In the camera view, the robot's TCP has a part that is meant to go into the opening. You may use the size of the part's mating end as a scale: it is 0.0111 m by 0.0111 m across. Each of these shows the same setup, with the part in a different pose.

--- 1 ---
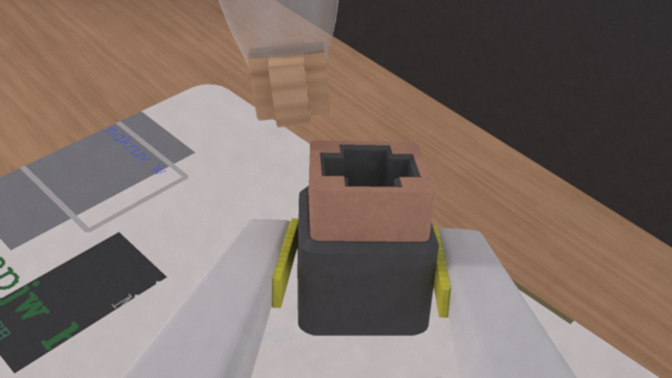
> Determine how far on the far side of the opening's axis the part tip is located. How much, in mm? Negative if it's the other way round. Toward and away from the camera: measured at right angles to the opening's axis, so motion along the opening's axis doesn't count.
10.3
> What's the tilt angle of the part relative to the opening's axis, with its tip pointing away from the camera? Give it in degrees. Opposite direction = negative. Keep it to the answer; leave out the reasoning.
4
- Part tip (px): [293, 110]
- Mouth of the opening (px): [369, 164]
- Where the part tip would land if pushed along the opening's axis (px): [293, 132]
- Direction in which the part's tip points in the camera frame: [0.08, 0.85, 0.53]

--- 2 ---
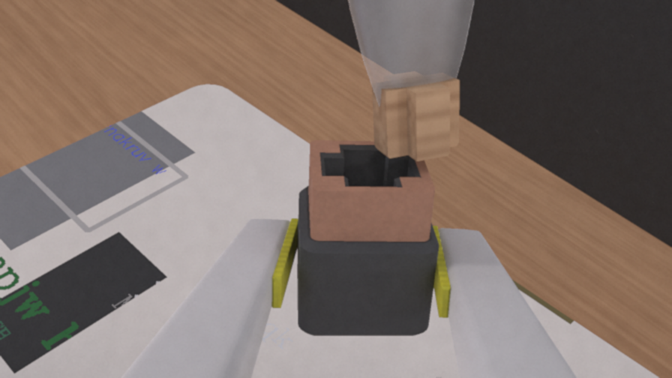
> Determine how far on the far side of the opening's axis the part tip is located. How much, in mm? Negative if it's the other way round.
3.2
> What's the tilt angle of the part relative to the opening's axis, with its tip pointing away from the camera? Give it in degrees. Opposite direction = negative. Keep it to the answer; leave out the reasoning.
-4
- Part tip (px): [416, 147]
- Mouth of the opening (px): [369, 164]
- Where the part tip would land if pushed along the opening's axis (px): [415, 159]
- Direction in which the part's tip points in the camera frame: [0.06, 0.92, 0.39]

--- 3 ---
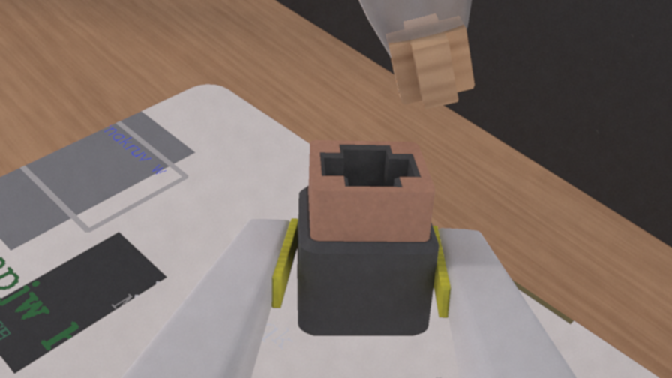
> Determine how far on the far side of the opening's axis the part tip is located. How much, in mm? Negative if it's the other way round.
12.7
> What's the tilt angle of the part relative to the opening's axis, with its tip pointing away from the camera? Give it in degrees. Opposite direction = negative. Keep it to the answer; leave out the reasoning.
9
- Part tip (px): [435, 89]
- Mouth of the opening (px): [369, 164]
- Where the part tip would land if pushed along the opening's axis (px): [430, 135]
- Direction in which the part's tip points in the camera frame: [0.24, 0.80, 0.55]

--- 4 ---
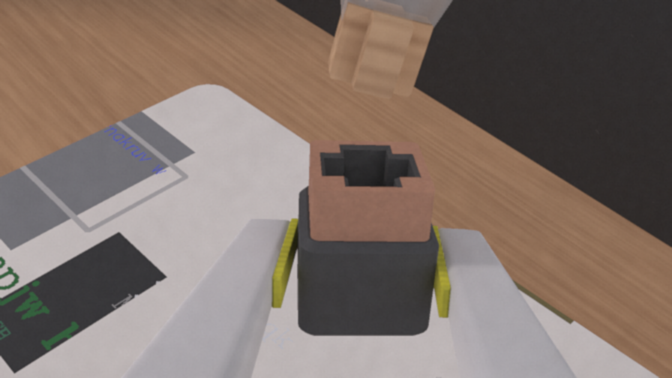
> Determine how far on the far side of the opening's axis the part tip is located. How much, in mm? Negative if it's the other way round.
-1.1
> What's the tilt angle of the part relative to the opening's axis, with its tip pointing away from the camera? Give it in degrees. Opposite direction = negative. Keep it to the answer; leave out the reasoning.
-2
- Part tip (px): [367, 81]
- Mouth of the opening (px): [369, 164]
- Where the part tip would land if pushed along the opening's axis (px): [361, 167]
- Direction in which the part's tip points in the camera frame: [-0.26, 0.86, 0.43]

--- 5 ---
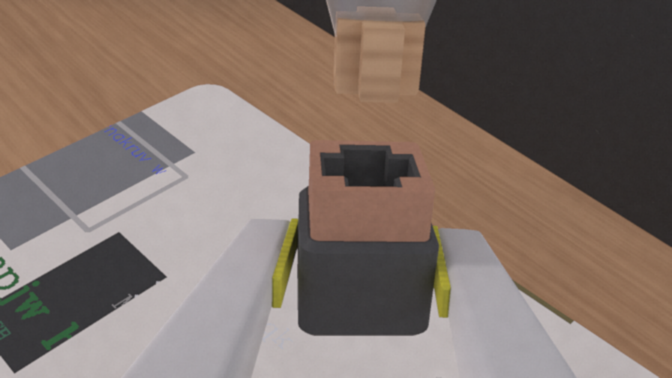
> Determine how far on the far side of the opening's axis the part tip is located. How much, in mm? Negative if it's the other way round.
0.0
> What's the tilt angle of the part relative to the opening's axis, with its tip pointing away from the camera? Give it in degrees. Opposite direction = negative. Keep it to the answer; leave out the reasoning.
0
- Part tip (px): [374, 88]
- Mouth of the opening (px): [369, 164]
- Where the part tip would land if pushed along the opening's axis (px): [369, 164]
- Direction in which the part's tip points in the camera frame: [-0.04, 0.89, 0.46]

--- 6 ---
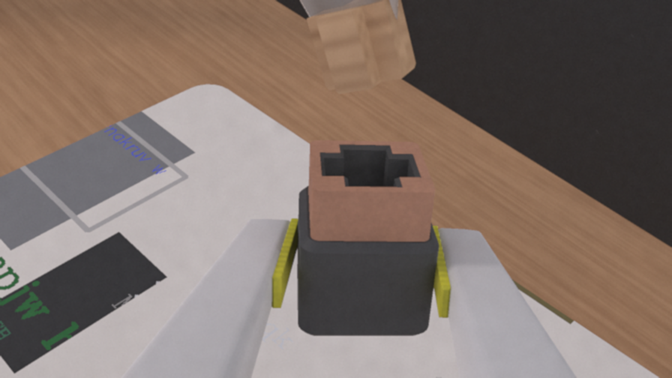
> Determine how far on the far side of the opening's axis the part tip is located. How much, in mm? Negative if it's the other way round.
-2.3
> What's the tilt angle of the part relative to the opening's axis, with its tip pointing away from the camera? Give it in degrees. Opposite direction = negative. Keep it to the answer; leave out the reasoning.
-6
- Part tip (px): [371, 79]
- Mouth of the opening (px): [369, 164]
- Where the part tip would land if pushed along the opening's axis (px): [365, 171]
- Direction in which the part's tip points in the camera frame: [0.27, 0.90, 0.33]

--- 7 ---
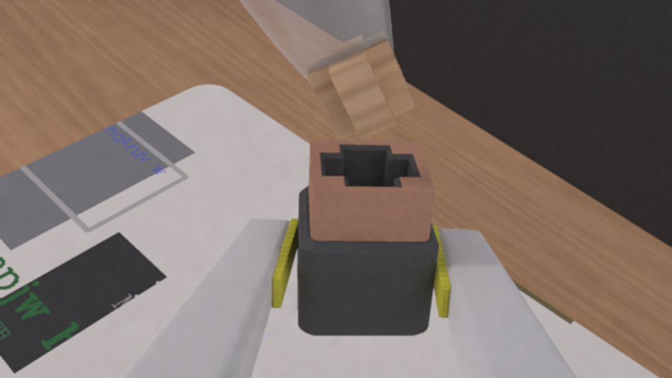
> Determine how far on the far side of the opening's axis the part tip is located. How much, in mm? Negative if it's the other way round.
-2.2
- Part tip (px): [375, 117]
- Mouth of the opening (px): [369, 164]
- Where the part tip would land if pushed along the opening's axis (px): [371, 171]
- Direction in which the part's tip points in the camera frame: [0.42, 0.81, 0.42]

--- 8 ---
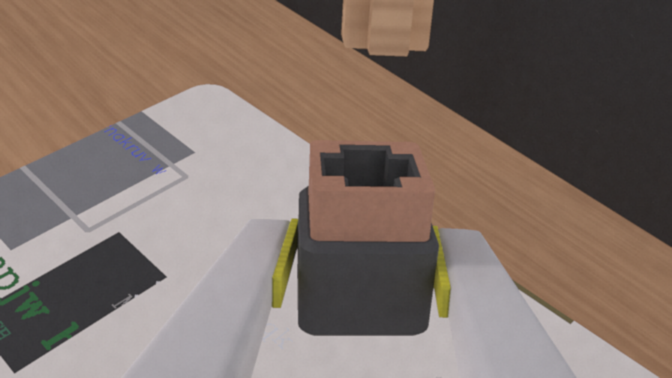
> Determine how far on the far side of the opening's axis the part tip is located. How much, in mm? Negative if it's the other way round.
1.5
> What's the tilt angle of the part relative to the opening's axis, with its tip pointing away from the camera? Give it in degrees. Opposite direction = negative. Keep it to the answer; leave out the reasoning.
-1
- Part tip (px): [383, 44]
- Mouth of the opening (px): [369, 164]
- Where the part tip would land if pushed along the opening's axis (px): [374, 160]
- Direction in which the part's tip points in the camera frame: [-0.05, 0.90, 0.44]
